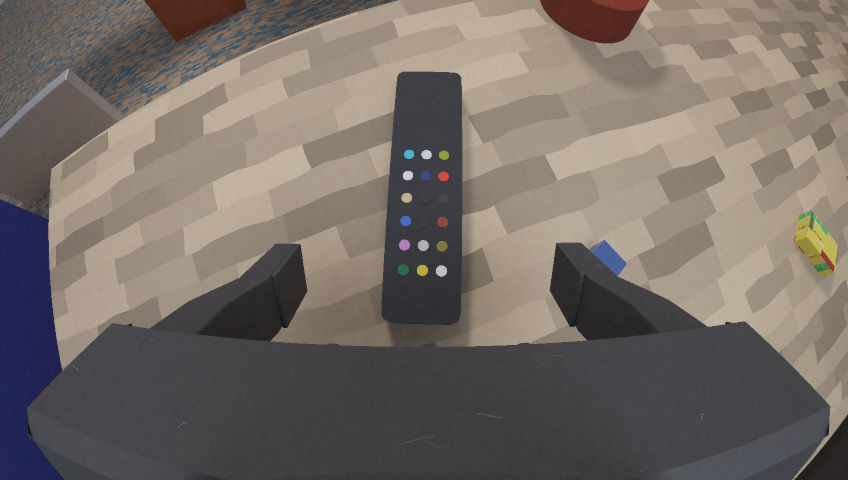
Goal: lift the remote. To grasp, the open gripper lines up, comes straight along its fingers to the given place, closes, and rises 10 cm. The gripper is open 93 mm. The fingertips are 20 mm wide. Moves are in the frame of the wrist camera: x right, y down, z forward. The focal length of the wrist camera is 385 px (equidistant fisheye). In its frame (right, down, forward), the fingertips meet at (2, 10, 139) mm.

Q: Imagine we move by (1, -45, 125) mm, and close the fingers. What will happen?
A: It's held firmly, and lifts cleanly.

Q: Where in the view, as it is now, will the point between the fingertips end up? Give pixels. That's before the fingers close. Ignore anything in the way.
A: (428, 189)

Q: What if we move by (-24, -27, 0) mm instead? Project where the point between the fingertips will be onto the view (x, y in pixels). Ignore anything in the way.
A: (363, 195)

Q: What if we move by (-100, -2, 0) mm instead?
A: (187, 259)

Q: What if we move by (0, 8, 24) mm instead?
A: (427, 283)

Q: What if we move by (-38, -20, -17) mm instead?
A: (311, 211)
